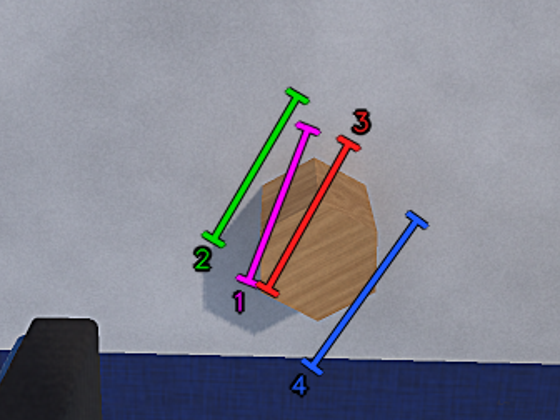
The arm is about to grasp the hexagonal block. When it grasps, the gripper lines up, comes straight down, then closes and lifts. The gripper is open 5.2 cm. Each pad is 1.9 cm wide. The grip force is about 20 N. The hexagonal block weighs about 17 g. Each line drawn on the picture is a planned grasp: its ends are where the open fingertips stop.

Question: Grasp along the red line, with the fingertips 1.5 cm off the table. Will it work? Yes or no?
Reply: Yes
